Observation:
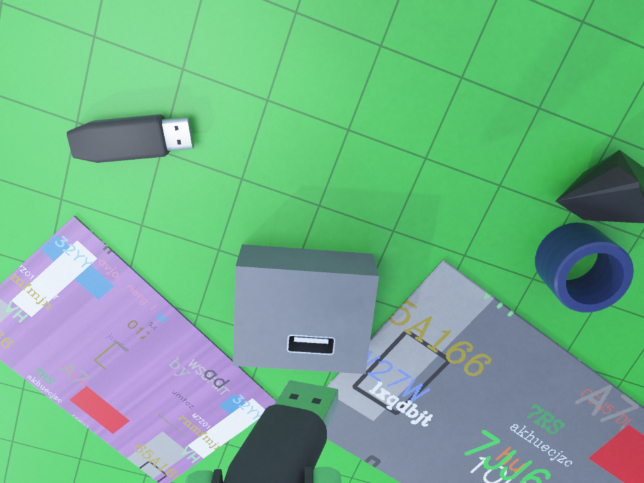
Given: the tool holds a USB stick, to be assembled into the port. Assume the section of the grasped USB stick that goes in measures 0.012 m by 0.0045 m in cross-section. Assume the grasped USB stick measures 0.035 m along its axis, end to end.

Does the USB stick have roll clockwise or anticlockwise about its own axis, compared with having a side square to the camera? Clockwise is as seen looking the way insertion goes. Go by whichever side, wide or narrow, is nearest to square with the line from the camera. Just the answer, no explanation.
Anticlockwise
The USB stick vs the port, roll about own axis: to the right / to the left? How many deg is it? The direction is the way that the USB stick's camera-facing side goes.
6° left
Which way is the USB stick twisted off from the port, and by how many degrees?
Counterclockwise, 6°
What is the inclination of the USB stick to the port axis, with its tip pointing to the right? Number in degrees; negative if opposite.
+19
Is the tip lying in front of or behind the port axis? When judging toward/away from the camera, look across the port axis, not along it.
In front
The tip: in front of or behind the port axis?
In front
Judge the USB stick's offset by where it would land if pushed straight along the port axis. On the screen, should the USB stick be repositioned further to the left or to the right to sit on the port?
It should be repositioned further to the left.
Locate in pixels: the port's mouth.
(311, 344)
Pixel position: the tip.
(313, 391)
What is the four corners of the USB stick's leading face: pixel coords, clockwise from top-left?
(289, 379), (338, 388), (338, 404), (290, 395)
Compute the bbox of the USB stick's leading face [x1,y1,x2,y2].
[289, 379, 338, 404]
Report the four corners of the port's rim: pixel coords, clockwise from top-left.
(289, 335), (334, 338), (332, 353), (287, 351)
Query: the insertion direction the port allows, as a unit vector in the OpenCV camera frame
[-0.02, -0.38, 0.92]
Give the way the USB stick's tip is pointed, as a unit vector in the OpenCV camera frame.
[0.31, -0.36, 0.88]
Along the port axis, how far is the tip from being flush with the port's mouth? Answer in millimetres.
28 mm
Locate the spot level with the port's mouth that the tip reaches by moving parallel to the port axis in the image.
(313, 327)
